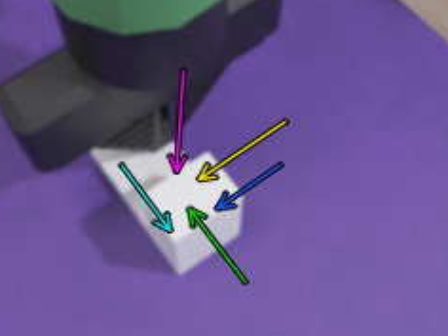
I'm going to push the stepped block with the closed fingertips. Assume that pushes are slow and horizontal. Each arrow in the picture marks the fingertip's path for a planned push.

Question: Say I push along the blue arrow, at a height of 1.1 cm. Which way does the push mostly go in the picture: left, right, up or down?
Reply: left

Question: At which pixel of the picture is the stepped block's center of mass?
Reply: (179, 201)

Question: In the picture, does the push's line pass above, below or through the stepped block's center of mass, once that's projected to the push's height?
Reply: Below it

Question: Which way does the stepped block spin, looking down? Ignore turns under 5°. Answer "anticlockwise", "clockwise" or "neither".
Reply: clockwise
